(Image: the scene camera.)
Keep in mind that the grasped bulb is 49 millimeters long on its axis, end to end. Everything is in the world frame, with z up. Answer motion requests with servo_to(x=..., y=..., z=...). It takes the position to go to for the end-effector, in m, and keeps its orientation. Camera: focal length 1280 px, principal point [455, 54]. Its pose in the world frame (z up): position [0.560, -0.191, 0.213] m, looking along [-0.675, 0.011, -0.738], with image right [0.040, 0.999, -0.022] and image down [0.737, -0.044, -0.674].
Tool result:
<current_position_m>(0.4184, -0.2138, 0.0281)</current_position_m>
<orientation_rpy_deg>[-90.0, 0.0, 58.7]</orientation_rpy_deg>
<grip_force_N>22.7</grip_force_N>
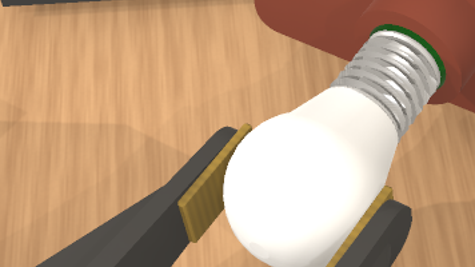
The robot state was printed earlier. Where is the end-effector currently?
(0.4184, -0.2138, 0.0281)
